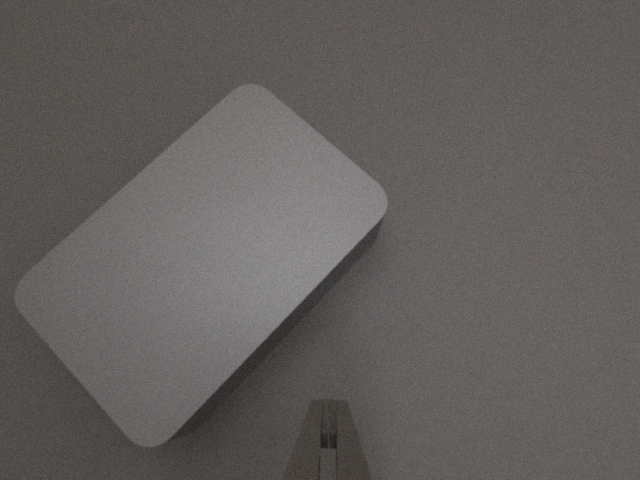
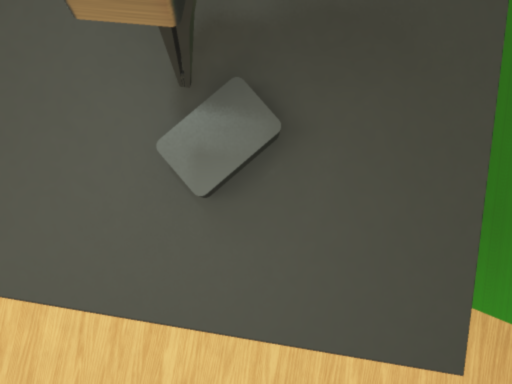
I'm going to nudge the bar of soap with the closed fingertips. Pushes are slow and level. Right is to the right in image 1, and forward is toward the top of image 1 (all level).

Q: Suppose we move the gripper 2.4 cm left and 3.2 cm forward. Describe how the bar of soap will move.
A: It slides along with almost no turn.
